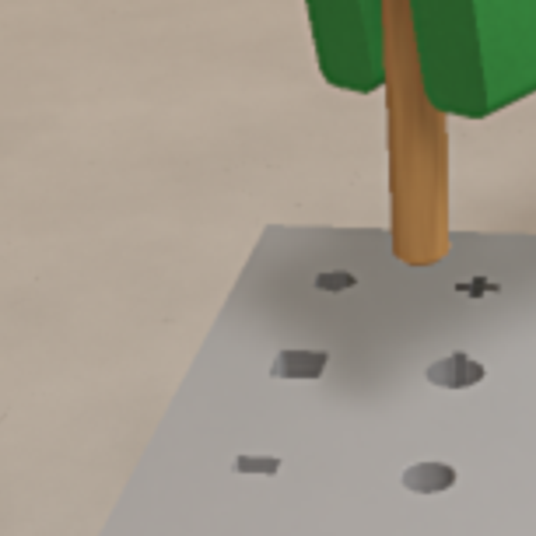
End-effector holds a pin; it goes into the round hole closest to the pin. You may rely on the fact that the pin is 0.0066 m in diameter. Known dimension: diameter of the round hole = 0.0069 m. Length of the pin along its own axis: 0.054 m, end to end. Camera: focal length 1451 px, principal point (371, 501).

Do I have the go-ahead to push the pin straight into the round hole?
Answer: Yes. It's lined up and straight, so guide it straight in.
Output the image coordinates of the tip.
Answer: (420, 257)
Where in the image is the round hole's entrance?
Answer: (427, 476)
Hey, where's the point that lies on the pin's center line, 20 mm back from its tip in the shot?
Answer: (416, 89)
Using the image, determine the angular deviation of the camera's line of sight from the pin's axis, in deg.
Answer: 62.8°
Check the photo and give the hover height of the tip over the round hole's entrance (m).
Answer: 0.0310 m
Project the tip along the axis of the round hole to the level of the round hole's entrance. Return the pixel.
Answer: (428, 476)
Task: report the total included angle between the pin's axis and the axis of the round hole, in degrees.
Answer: 0.3°
